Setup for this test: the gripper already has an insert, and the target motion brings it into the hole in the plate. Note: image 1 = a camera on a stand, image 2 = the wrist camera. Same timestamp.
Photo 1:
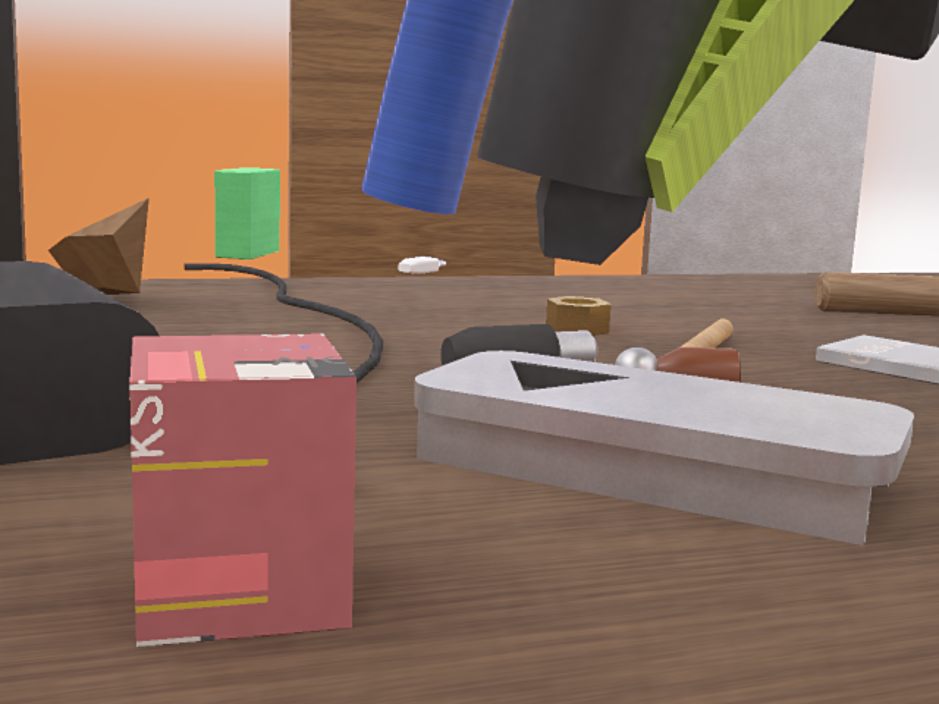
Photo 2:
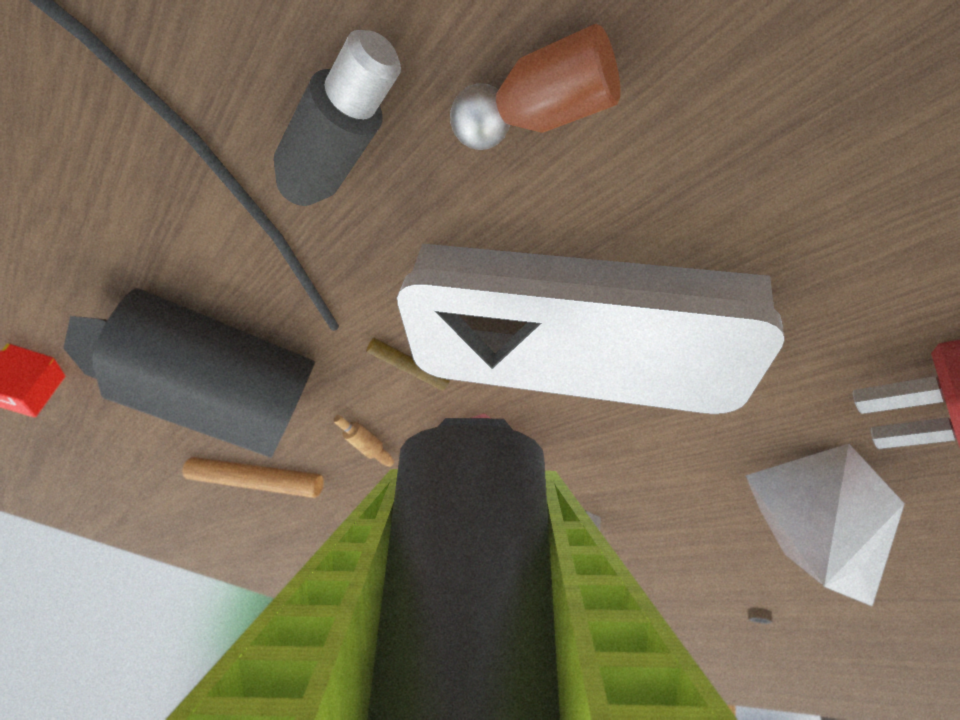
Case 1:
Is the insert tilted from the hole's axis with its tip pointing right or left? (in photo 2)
left

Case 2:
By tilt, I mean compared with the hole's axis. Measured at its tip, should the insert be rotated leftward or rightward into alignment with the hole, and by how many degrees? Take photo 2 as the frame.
Rightward, 10°

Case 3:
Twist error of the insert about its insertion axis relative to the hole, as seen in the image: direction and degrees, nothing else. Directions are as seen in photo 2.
clockwise 3°

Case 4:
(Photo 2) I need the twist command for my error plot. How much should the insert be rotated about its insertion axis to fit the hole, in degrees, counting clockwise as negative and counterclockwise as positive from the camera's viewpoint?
3°

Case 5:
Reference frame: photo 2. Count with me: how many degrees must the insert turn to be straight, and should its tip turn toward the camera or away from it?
6 degrees, toward the camera.

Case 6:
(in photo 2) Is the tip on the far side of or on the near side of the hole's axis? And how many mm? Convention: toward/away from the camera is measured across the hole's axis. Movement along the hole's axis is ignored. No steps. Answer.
3.0 mm to the far side

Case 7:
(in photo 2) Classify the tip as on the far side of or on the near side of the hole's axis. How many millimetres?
3.0 mm to the far side

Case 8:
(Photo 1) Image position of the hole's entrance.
(554, 375)

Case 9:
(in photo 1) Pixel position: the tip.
(561, 256)

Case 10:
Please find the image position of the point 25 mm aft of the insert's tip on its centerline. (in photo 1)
(592, 136)

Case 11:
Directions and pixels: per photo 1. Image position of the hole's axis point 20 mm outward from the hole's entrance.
(560, 283)

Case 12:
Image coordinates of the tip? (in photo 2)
(474, 427)

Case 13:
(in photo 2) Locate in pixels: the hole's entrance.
(488, 336)

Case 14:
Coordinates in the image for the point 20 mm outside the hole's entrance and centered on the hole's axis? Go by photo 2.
(474, 398)

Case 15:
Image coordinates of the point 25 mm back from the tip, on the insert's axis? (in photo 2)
(472, 522)

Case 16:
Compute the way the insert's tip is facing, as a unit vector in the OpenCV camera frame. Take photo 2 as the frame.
[0.02, -0.78, 0.62]

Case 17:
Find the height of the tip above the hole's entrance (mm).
26.2

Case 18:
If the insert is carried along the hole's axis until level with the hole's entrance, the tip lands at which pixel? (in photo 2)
(493, 343)

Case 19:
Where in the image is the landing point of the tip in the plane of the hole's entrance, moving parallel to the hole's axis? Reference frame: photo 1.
(554, 379)

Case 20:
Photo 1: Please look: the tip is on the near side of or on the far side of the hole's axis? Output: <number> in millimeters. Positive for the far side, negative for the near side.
-3.6

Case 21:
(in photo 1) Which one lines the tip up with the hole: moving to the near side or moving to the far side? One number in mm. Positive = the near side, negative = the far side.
-3.6
